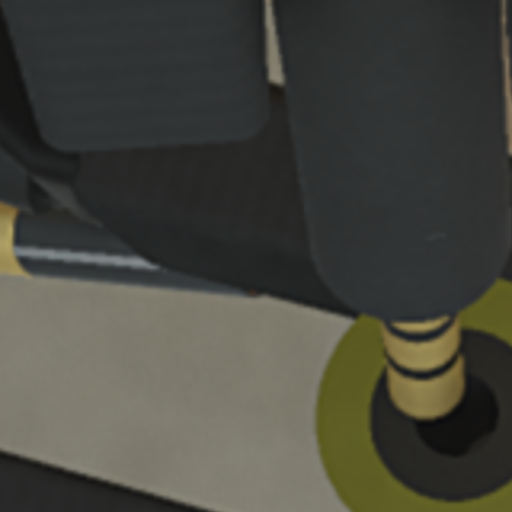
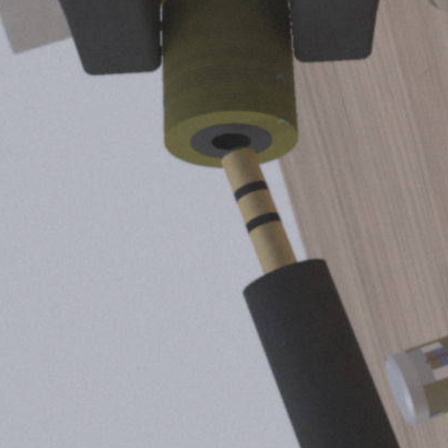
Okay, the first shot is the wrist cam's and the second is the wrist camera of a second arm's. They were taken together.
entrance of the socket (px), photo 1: (456,414)
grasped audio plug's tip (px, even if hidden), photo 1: (427,390)
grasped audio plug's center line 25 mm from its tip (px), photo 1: (396,89)
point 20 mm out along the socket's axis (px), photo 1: (375,313)
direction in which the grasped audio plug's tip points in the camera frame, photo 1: [0.02, 0.39, 0.92]
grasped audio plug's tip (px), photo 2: (236,152)
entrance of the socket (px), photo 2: (231,141)
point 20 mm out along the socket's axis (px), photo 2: (240,330)
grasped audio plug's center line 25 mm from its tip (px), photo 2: (325,383)
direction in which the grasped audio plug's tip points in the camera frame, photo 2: [-0.35, -0.90, 0.27]
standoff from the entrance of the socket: 1.8 mm
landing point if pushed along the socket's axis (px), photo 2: (235,135)
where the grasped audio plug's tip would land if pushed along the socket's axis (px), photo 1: (433,398)
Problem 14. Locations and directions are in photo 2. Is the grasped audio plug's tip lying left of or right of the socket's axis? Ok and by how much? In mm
right, 0.4 mm
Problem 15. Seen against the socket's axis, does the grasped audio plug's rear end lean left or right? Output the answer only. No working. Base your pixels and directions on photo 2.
right
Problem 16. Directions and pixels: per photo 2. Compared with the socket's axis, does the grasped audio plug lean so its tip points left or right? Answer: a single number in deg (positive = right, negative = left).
-17
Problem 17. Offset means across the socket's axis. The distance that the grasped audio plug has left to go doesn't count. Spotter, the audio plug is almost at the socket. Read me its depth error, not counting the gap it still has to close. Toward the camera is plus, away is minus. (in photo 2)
+1.3 mm
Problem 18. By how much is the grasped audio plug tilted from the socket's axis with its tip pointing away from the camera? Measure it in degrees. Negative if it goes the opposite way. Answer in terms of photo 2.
-1
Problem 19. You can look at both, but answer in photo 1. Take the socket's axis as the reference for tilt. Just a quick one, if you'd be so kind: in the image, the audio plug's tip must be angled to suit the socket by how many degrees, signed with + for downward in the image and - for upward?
-16°
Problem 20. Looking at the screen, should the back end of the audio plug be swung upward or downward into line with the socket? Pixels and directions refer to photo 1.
downward
